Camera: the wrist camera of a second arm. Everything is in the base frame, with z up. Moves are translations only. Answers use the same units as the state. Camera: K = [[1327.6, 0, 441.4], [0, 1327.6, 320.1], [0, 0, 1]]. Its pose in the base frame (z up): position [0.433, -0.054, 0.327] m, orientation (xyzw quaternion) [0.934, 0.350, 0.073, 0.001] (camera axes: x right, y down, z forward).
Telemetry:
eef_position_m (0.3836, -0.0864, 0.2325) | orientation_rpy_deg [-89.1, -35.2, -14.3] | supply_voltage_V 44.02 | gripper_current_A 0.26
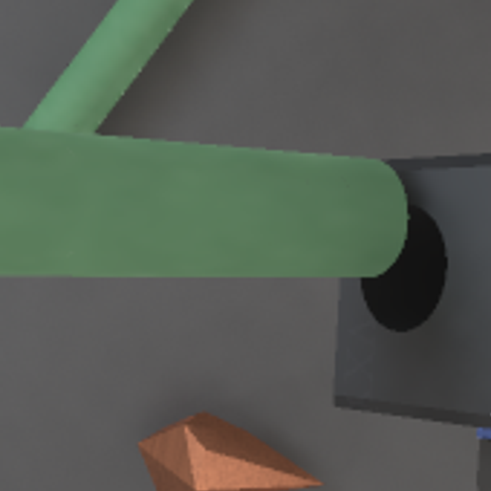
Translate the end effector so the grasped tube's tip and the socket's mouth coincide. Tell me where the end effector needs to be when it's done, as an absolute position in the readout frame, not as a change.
(0.3902, -0.0881, 0.2336)
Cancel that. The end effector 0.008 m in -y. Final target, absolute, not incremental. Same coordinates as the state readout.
(0.3836, -0.0944, 0.2325)
